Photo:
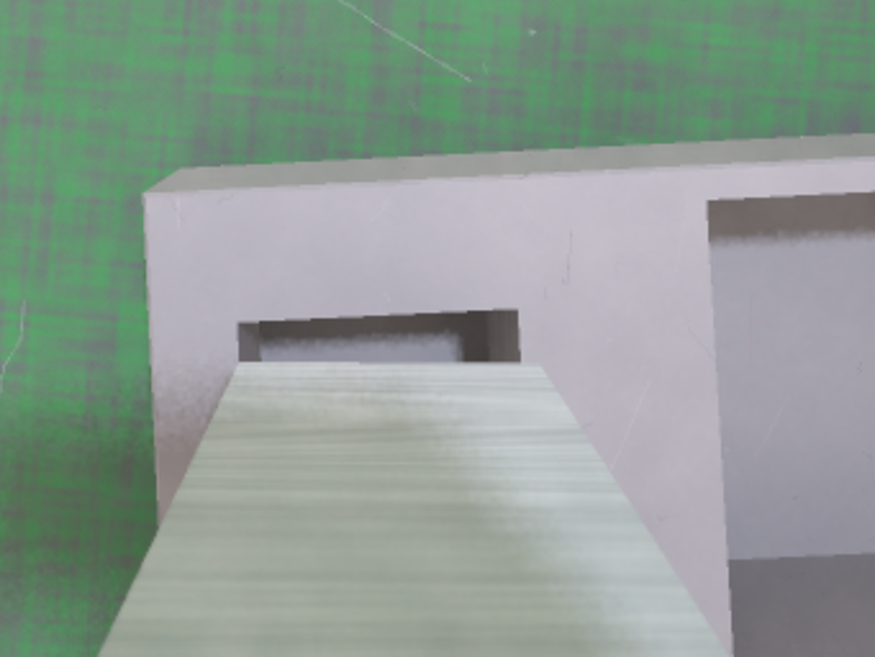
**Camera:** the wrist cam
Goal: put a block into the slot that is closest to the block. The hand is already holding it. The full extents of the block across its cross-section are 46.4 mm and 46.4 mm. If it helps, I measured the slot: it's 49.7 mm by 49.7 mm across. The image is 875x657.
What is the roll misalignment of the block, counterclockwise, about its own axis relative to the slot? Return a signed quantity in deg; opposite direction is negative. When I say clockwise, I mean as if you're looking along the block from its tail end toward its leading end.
-3

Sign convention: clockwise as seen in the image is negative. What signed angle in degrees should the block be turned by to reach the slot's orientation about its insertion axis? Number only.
3

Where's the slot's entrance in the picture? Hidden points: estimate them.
(384, 457)

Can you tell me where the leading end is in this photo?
(389, 514)

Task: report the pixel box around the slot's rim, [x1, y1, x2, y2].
[237, 308, 533, 606]

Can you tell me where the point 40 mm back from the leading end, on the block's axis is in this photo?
(397, 650)

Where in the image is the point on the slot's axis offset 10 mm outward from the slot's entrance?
(387, 479)

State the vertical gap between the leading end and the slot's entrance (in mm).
23.5 mm

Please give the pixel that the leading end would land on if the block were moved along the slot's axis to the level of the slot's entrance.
(383, 457)
